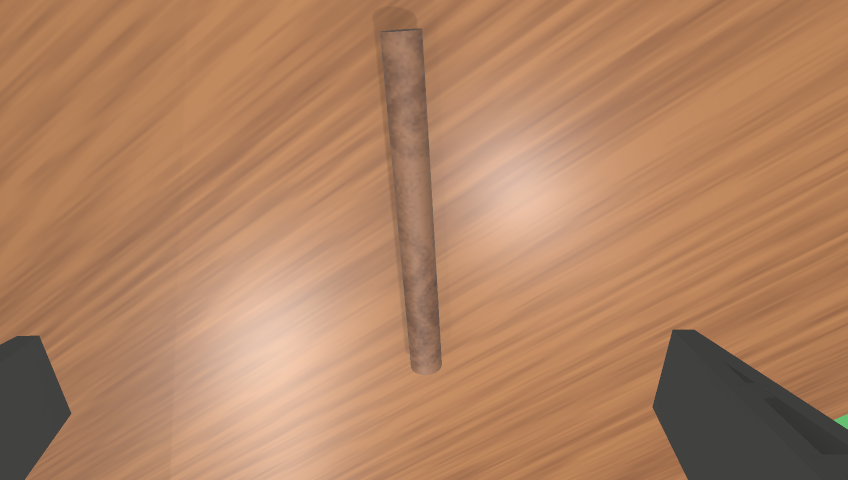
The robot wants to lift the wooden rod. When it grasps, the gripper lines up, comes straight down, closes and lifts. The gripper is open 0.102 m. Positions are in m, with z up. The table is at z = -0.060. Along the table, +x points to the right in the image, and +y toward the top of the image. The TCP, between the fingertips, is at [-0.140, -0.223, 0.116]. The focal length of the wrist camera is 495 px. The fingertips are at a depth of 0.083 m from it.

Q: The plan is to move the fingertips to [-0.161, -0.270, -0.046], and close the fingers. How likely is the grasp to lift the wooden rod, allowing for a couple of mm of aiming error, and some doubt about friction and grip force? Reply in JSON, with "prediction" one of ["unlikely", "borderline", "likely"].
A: {"prediction": "borderline"}
